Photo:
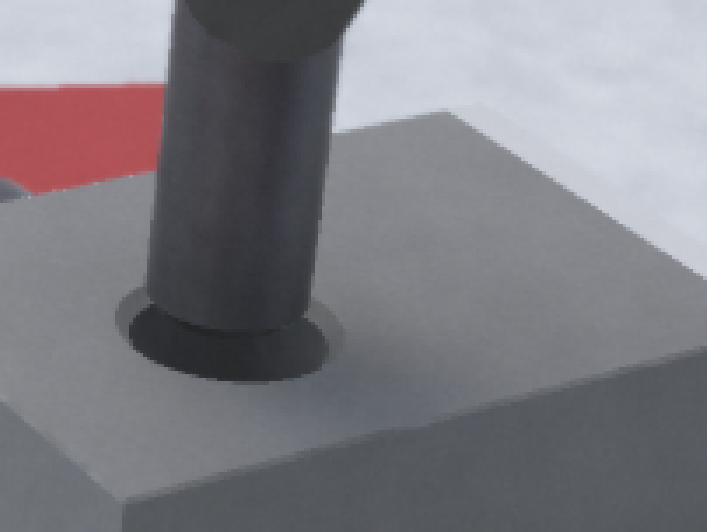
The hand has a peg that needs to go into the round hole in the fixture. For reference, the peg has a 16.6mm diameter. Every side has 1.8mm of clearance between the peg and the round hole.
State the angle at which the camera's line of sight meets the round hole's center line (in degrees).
62.4°
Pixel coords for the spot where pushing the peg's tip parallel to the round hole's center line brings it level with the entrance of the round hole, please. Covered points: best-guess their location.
(223, 332)
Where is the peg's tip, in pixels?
(225, 310)
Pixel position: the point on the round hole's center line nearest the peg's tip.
(232, 304)
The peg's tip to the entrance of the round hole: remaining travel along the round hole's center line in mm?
2.5 mm
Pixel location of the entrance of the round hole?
(230, 326)
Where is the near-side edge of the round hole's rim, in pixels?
(225, 374)
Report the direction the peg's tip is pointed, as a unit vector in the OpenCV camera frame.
[-0.09, 0.83, 0.55]
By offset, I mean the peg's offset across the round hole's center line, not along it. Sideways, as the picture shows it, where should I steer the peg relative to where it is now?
Further right
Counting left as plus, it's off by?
0.7 mm
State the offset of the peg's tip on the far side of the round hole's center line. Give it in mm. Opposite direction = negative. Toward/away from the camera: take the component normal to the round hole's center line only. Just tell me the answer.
-1.3
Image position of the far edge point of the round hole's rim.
(235, 281)
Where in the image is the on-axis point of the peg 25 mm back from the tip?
(252, 78)
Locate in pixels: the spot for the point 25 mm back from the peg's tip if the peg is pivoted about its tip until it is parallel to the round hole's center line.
(251, 79)
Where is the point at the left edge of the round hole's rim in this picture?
(130, 315)
